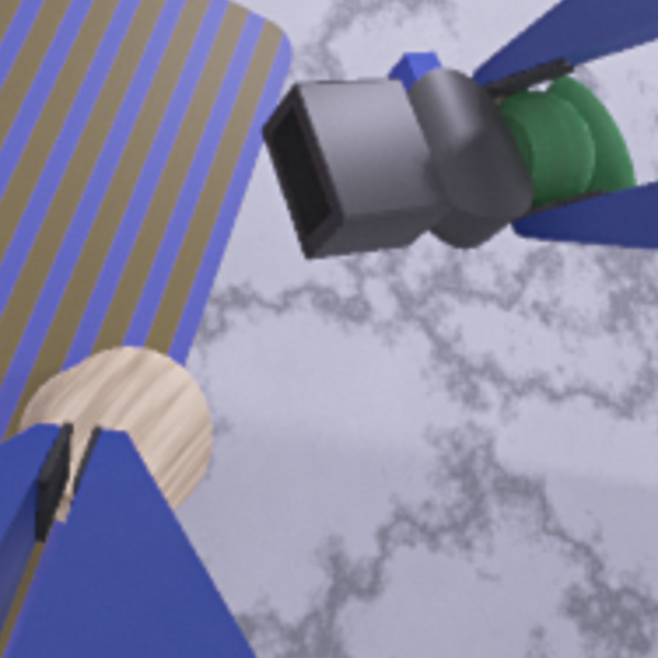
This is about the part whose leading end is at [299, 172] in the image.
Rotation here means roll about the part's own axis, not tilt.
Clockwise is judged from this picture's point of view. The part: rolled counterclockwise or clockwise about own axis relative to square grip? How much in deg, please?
counterclockwise, 12°
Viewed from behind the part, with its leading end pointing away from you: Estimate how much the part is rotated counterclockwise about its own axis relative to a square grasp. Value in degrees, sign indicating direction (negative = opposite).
-12
